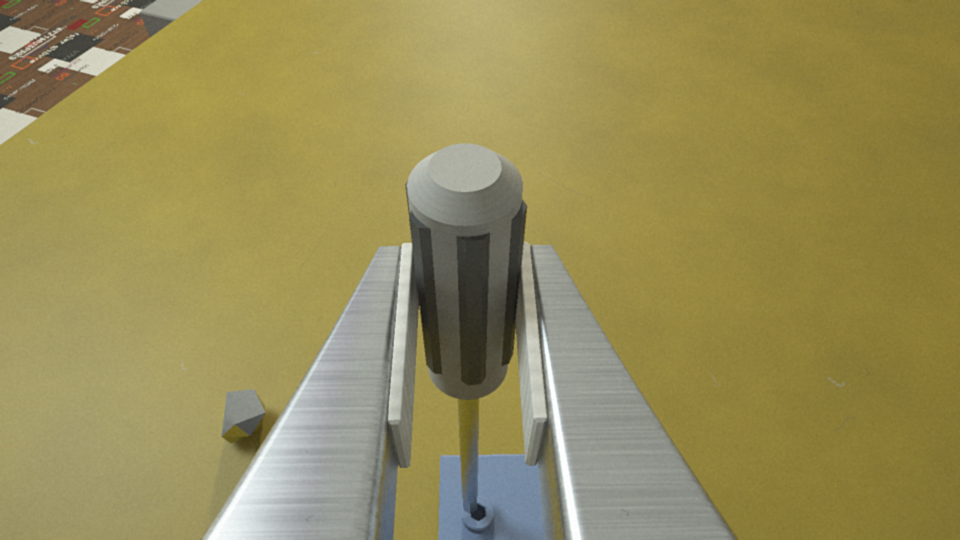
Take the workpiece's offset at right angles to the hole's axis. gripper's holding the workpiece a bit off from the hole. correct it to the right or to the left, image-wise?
to the right
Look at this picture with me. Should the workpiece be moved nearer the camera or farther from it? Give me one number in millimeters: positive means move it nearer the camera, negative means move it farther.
+1.2 mm
